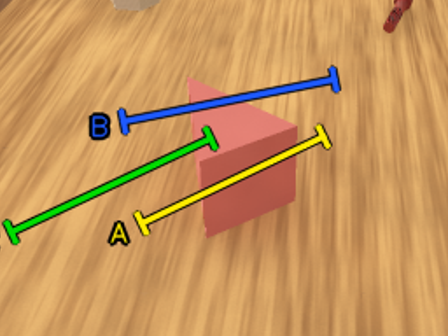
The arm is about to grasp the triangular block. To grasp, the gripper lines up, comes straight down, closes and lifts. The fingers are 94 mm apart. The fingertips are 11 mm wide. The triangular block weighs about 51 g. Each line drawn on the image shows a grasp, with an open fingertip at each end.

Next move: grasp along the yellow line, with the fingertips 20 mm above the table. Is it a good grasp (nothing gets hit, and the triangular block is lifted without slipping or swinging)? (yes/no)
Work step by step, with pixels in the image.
Open fingertips: (141, 223) and (323, 136)
Way in: clear.
The fingers overlap it by 23 mm from their tips.
Width at the pads: 43 mm
Once gripped, the pads press on it about 5° from head-on.
Weight: about 51 g
Center of mass: (229, 157), 13 mm horizontally from the middle of where it's gripped
The pads can hold that.
Answer: yes
